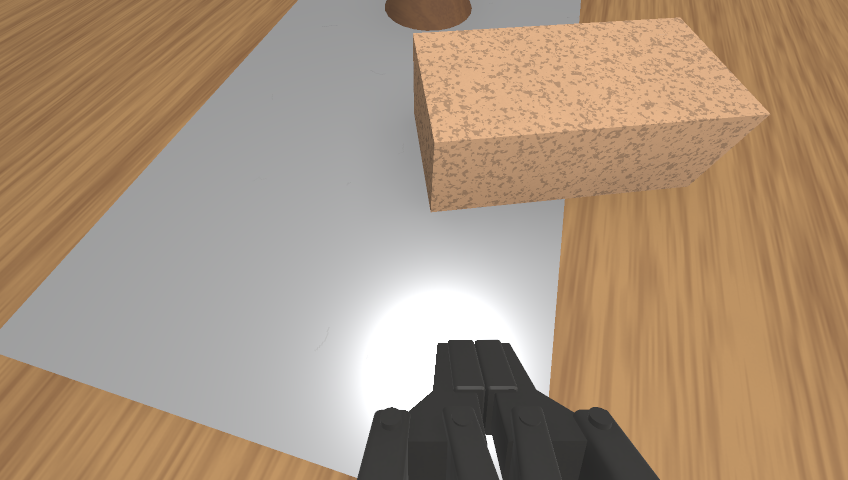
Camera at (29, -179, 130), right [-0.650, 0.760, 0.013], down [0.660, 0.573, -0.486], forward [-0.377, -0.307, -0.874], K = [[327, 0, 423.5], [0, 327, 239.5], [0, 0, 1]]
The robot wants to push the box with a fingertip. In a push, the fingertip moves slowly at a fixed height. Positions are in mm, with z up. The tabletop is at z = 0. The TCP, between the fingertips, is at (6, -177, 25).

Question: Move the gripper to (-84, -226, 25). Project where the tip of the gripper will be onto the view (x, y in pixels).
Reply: (504, 127)

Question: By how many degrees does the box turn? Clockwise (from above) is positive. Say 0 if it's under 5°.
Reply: 17

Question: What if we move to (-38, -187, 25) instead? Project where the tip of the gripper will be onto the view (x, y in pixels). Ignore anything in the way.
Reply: (524, 245)
